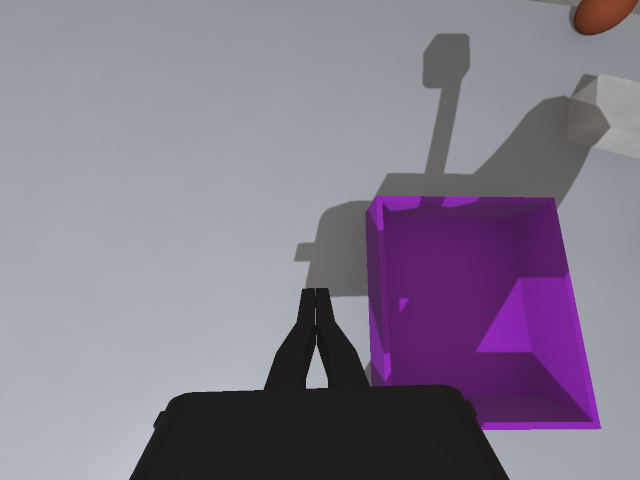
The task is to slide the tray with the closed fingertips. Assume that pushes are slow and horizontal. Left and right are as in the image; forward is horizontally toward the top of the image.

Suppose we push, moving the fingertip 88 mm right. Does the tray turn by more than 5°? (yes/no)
no
